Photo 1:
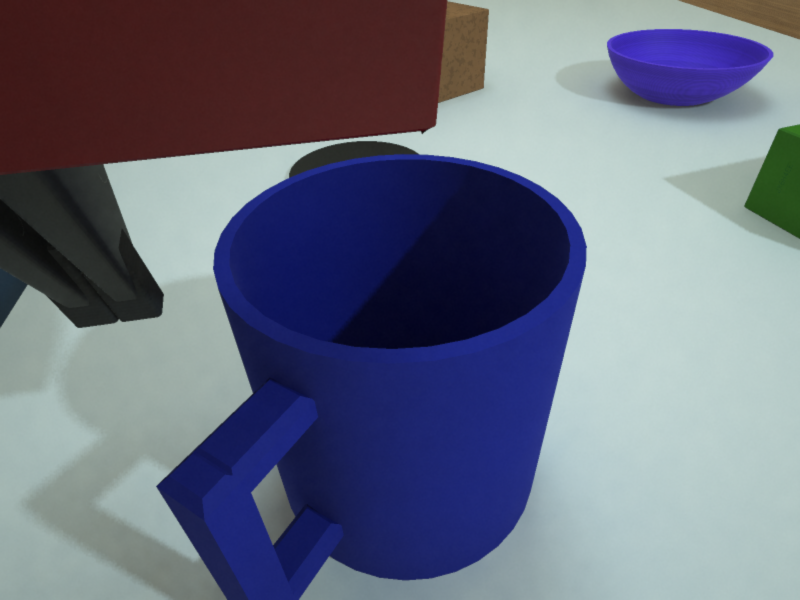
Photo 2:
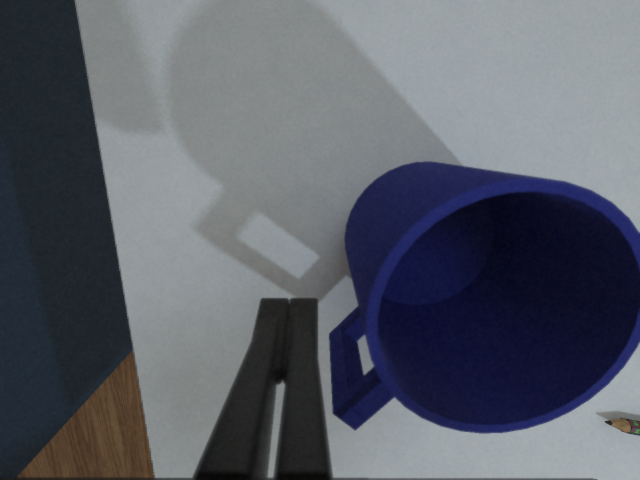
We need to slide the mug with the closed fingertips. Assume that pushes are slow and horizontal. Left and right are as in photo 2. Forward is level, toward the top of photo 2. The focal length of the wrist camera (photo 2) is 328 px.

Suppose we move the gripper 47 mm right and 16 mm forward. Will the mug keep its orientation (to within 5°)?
No
